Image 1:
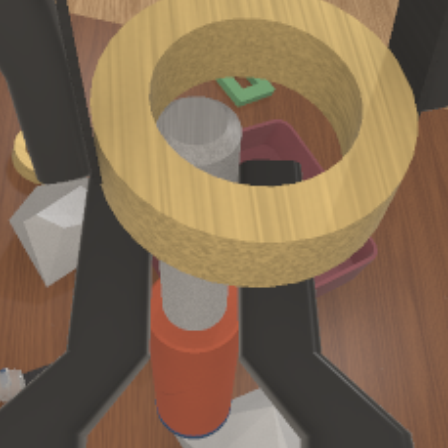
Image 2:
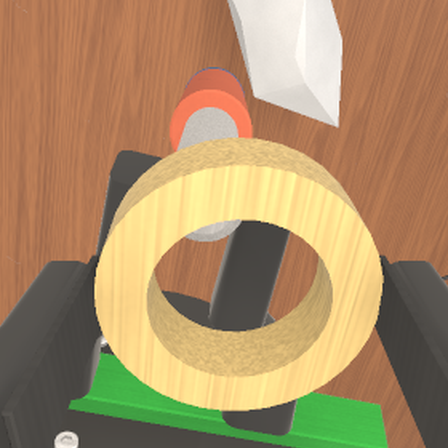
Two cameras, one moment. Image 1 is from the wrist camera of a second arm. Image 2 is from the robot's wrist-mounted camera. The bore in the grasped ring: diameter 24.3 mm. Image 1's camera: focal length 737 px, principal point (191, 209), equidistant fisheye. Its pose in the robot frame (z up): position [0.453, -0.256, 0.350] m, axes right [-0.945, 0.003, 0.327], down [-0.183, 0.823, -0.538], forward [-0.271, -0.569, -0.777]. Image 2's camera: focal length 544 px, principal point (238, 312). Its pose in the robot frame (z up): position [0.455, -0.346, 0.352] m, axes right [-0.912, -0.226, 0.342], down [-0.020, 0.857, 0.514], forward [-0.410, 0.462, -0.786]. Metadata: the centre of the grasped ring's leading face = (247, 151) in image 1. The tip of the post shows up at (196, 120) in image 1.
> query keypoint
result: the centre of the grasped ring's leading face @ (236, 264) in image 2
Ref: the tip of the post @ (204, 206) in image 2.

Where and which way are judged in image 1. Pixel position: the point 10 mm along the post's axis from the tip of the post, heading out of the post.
(196, 66)

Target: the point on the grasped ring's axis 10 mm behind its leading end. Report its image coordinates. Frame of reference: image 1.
(256, 101)

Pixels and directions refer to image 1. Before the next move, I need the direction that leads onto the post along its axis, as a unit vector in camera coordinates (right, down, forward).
[0.00, 0.57, 0.82]

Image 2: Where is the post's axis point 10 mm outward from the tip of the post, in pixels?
(201, 230)

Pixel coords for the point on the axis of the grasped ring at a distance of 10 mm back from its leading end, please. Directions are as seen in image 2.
(239, 301)

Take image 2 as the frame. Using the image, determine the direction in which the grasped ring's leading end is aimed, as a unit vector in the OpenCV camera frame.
[-0.05, -0.55, 0.83]

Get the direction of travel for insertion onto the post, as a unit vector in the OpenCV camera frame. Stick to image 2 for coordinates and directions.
[-0.03, -0.48, 0.88]

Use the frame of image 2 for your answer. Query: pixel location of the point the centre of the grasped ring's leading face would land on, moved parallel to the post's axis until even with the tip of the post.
(236, 259)

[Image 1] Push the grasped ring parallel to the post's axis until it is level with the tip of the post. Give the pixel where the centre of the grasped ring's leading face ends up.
(246, 161)

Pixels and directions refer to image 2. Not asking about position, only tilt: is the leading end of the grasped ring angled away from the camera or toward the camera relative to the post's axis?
Toward

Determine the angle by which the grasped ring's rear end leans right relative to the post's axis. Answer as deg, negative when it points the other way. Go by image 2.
1

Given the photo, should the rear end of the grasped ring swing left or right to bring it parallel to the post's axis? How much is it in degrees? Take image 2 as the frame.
Left, 1°

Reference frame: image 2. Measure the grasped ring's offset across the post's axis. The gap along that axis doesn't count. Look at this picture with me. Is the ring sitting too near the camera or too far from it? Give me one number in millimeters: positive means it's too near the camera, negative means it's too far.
-8.1 mm

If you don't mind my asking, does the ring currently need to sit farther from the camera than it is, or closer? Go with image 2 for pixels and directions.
closer

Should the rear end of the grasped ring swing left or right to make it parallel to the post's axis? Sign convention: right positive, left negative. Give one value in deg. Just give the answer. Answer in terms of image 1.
-3
